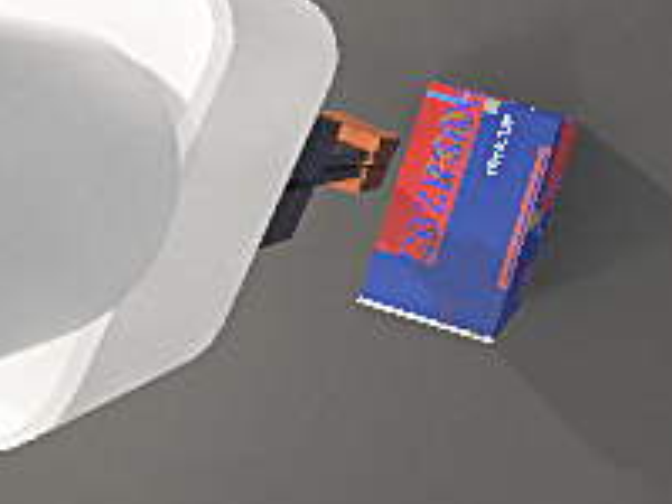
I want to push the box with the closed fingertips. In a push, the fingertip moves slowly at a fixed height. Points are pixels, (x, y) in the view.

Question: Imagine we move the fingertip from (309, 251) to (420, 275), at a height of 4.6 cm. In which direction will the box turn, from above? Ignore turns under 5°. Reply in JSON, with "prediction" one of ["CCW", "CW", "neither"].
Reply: {"prediction": "CCW"}
